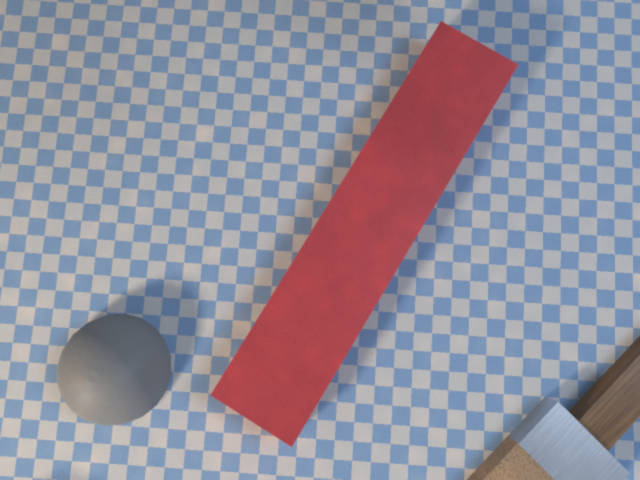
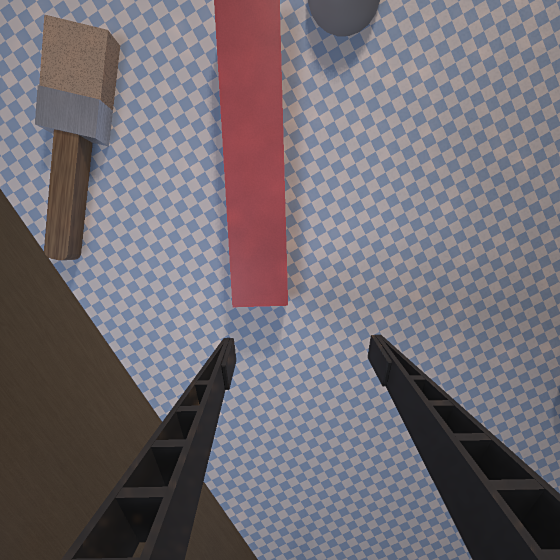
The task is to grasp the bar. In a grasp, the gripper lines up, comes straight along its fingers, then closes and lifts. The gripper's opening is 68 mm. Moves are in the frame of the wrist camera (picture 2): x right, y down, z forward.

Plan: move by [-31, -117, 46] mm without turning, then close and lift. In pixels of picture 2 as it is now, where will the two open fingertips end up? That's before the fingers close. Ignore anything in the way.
[205, 165] and [300, 163]

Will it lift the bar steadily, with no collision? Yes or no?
Yes
